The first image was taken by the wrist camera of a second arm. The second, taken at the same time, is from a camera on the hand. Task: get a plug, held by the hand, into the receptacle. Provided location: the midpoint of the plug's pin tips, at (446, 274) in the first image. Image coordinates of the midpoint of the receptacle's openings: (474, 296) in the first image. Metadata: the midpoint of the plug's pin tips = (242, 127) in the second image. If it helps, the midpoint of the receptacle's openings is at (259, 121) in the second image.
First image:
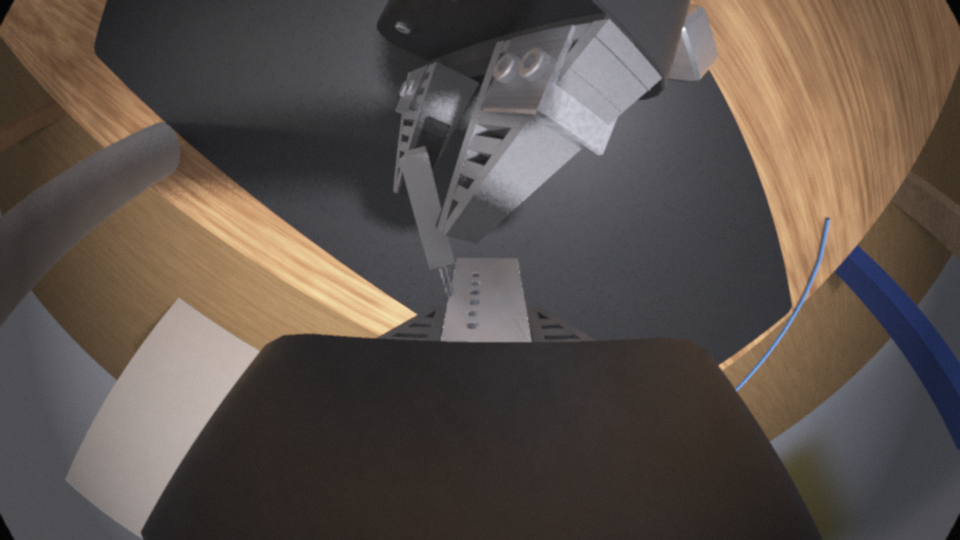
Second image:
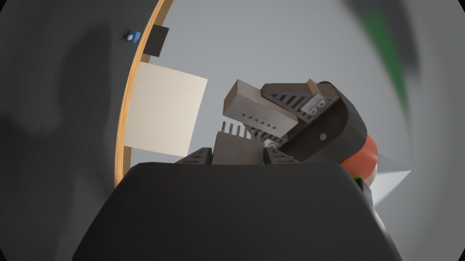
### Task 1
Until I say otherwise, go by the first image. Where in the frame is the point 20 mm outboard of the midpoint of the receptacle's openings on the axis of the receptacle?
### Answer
(473, 225)
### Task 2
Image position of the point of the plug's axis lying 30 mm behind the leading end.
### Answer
(420, 172)
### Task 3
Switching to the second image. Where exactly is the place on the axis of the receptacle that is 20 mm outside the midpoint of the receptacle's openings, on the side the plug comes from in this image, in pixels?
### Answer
(262, 146)
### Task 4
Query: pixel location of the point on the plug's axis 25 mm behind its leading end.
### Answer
(237, 161)
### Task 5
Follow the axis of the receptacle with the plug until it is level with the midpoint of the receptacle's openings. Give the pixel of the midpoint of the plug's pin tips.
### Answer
(242, 124)
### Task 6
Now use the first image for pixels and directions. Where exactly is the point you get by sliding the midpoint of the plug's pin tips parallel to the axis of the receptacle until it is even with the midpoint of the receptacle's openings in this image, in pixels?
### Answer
(447, 280)
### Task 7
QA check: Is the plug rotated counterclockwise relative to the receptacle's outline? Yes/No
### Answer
Yes
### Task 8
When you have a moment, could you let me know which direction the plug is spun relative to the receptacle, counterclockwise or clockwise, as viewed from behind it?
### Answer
Counterclockwise
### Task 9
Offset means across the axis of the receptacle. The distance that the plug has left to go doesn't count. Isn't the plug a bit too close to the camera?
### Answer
No
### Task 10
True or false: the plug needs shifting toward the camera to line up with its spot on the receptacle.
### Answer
True
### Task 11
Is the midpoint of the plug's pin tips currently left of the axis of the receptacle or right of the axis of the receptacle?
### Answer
left
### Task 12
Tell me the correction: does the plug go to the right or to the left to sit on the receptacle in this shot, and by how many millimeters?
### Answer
To the right, 7.4 millimeters
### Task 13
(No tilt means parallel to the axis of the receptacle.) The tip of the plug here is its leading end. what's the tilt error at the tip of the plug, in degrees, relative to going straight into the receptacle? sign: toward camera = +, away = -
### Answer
+2.1°
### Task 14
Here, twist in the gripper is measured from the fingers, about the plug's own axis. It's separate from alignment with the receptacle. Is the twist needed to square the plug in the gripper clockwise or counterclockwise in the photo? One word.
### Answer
counterclockwise
